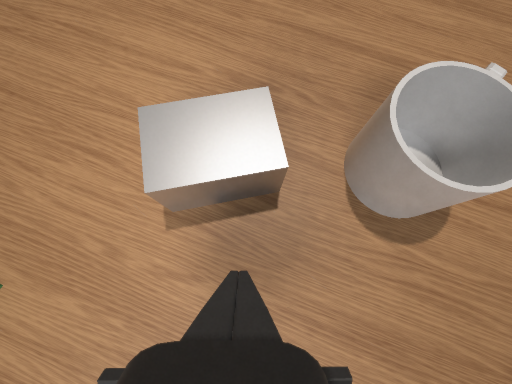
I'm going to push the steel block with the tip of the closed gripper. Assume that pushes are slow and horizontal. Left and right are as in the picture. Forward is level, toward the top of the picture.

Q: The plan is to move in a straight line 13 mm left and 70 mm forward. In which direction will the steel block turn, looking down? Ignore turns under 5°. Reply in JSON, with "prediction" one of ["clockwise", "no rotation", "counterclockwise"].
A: {"prediction": "no rotation"}

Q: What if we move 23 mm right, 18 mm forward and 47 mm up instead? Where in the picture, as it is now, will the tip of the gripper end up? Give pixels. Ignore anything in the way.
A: (276, 245)

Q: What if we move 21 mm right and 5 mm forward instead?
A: (268, 267)
